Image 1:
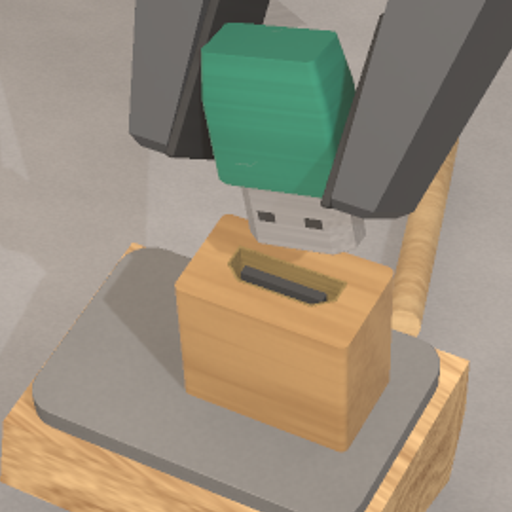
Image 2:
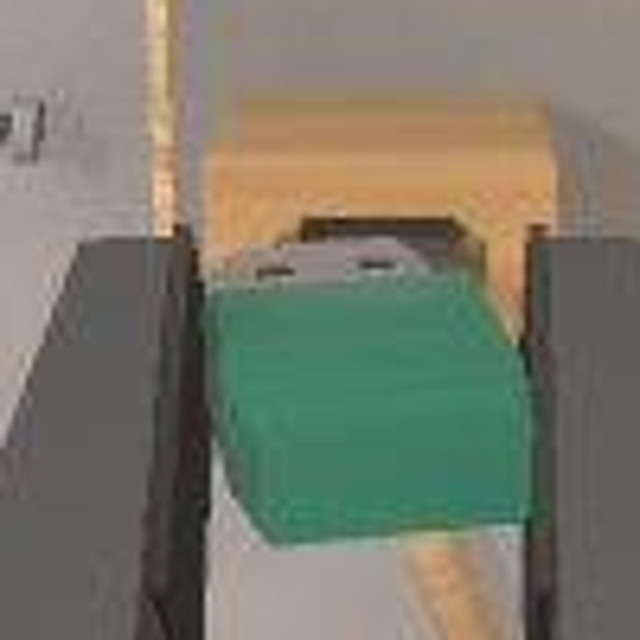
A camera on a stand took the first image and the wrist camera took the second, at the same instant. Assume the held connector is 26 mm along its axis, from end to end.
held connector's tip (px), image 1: [304, 239]
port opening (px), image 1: [283, 278]
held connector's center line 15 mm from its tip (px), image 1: [284, 131]
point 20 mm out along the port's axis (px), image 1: [279, 163]
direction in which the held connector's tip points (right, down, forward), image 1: [0.25, 0.75, 0.62]
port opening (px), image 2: [379, 252]
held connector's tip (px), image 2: [314, 274]
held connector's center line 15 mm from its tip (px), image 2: [357, 380]
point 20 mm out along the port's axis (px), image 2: [368, 343]
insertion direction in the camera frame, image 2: [0.00, -0.35, 0.94]
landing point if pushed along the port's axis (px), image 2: [324, 232]
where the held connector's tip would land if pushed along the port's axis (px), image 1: [305, 296]
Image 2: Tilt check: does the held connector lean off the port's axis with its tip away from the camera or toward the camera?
toward
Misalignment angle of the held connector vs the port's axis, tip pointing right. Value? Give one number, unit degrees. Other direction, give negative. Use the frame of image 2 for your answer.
-14
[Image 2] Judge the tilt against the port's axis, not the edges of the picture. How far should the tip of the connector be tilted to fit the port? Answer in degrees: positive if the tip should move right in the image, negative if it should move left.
+14°
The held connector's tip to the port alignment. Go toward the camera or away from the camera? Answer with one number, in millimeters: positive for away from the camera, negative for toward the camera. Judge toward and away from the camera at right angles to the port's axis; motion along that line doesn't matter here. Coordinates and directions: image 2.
+1
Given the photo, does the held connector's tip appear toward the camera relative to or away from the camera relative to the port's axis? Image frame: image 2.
toward
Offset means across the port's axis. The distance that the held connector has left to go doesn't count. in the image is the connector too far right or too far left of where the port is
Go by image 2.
too far left
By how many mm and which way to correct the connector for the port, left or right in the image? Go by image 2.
4 mm right
